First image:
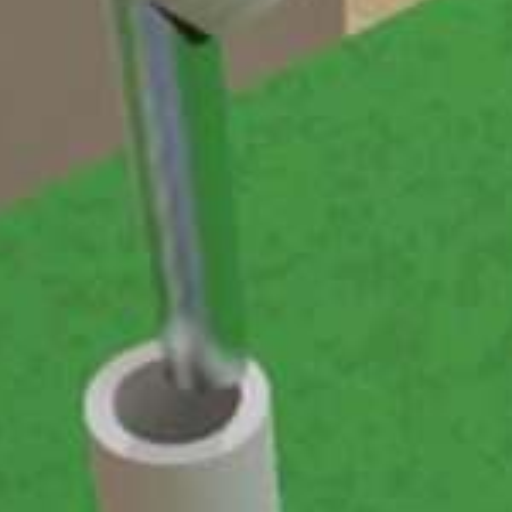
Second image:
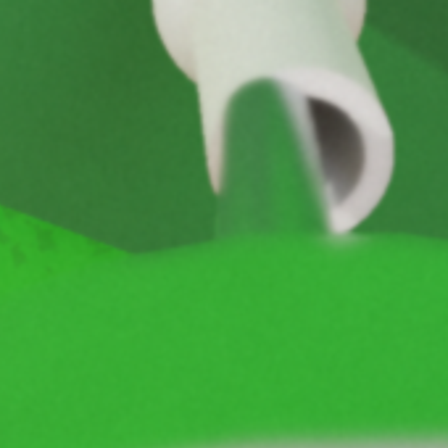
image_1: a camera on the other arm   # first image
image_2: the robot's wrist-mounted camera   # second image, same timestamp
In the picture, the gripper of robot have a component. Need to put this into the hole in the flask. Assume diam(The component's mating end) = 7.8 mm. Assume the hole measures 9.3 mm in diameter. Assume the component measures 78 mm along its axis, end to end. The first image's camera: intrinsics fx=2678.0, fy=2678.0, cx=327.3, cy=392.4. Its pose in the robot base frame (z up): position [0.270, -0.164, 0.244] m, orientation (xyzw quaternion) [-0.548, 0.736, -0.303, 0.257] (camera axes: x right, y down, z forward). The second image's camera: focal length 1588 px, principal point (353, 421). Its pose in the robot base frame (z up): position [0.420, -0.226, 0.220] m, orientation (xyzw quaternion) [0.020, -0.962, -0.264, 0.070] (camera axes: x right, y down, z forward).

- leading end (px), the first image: (206, 364)
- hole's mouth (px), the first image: (176, 399)
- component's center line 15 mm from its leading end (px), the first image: (185, 194)
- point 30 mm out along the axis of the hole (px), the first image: (136, 54)
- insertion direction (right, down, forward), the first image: [0.05, 0.73, 0.68]
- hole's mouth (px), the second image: (301, 158)
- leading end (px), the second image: (267, 119)
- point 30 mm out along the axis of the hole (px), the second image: (354, 362)
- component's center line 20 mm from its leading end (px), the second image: (275, 241)
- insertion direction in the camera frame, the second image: [-0.12, -0.51, 0.85]
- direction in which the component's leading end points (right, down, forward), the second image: [-0.07, -0.52, 0.85]
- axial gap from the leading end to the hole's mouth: 0.3 mm
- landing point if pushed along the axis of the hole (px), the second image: (266, 118)
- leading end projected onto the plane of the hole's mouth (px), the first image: (207, 367)

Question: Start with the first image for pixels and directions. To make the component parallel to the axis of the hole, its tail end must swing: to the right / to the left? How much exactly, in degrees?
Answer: 1° right

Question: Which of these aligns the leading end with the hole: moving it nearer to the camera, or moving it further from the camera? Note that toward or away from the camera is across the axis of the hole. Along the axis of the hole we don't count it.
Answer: nearer

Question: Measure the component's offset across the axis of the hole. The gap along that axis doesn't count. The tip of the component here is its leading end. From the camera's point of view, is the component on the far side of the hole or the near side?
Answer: The far side

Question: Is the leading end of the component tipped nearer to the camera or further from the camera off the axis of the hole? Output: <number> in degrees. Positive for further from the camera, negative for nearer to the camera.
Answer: -3

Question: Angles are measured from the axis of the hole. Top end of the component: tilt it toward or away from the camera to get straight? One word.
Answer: toward

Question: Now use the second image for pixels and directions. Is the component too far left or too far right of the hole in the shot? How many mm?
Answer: Left, 1.7 mm
